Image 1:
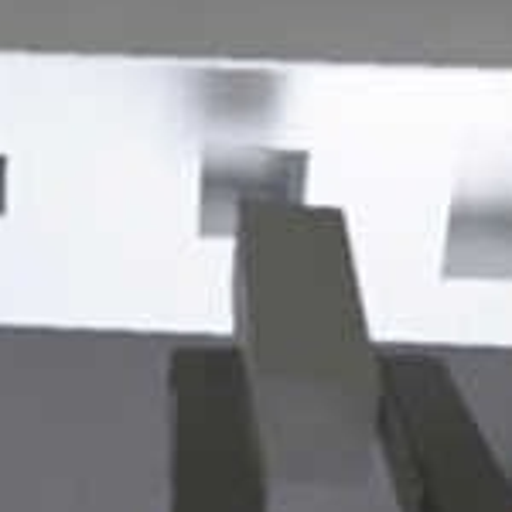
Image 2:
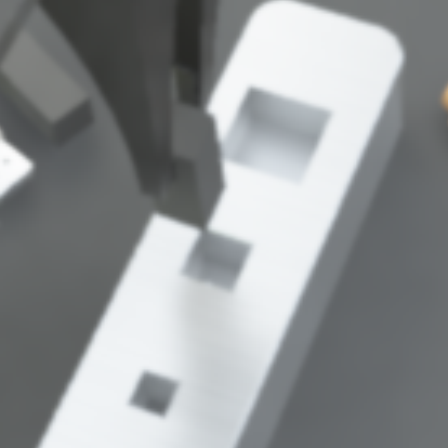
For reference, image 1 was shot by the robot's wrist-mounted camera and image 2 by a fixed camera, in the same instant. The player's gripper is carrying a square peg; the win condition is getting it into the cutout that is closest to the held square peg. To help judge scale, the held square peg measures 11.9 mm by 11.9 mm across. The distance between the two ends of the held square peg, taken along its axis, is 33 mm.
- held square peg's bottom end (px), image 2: (192, 201)
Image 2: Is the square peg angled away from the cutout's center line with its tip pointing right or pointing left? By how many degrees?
1.3° right
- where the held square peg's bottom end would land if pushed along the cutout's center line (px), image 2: (198, 247)
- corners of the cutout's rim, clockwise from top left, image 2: (201, 226), (253, 243), (232, 291), (179, 273)
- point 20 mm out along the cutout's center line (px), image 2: (211, 213)
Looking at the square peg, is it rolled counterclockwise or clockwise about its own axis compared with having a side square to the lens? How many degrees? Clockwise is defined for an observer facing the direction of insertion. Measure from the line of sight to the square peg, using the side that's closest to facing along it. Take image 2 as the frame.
32.2° clockwise
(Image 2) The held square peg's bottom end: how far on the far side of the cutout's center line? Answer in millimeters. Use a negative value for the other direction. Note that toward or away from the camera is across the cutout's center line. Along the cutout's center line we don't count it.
3
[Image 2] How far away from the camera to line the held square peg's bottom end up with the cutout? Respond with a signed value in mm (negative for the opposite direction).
-3
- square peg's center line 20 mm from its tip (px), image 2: (184, 158)
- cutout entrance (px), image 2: (216, 258)
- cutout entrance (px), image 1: (252, 195)
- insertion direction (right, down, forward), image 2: [0.02, 0.64, 0.77]
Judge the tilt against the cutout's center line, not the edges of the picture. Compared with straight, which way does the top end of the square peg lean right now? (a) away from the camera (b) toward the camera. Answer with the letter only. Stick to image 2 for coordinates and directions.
b
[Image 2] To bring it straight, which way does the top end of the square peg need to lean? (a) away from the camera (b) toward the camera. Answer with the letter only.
a
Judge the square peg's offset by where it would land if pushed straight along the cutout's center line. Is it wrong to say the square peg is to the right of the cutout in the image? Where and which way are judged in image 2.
Yes
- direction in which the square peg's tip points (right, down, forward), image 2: [0.04, 0.60, 0.80]
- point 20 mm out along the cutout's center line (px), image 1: (272, 284)
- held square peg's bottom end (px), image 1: (286, 248)
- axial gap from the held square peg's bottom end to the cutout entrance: 20 mm
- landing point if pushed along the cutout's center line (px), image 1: (264, 160)
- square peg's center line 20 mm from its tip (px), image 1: (300, 353)
